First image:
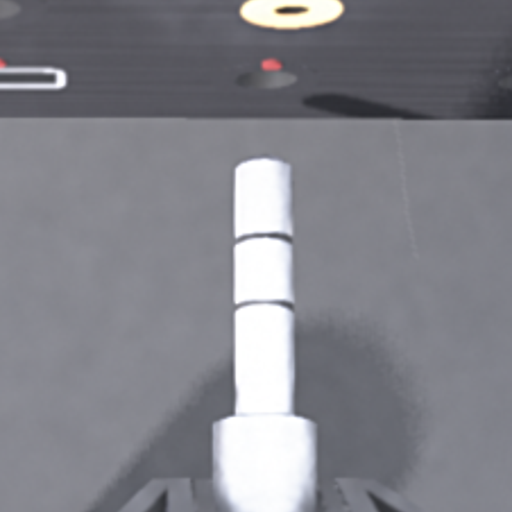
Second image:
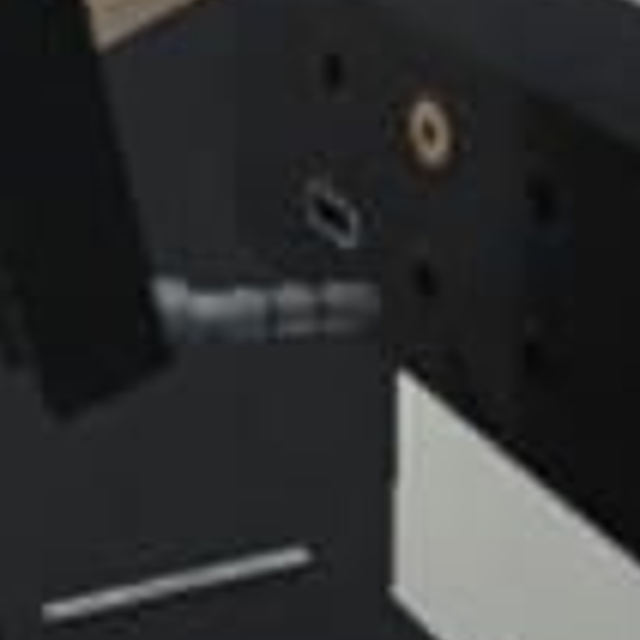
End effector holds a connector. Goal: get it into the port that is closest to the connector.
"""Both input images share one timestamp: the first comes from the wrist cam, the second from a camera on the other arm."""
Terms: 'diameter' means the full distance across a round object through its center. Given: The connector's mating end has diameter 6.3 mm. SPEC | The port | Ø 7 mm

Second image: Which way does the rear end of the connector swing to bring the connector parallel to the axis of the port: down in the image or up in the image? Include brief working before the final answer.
Tip at (370, 304)
30 mm back along its center line: (178, 317)
If it were straight, that would be at (178, 344)
The difference has a component of 26.4 px up in the image
At about 7.26 px/mm, that's 26.4 / 7.26 = 3.6 mm
Its rear end leans asin(3.6 / 30) = 7° that way, so its tip points down in the image
Answer: Down
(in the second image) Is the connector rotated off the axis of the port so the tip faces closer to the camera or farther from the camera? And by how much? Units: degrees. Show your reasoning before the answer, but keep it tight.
If it were straight, the connector would be seen about 64° from end-on
It's seen about 62° from end-on
Its rear end leans 64 - 62 = 2° closer to the camera, so its tip points farther from the camera
Answer: Farther, 2°
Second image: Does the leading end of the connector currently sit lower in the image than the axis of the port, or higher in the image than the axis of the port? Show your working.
Tip at (370, 304), port at (425, 284)
Gap along the axis ≈ 9.0 mm
Pushed straight in, it lands at (425, 292)
Its miss has a component of 7.7 px down in the image
Scale that way ≈ 6.89 px/mm
Offset = 7.7 / 6.89 = 1.1 mm
Answer: Lower
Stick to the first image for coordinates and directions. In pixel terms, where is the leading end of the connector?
(264, 162)
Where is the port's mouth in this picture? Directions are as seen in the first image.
(265, 79)
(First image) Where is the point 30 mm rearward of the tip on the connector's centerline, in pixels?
(264, 425)
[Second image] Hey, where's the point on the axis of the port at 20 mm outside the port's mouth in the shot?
(302, 311)
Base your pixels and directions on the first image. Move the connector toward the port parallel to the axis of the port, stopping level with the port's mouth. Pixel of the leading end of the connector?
(264, 82)
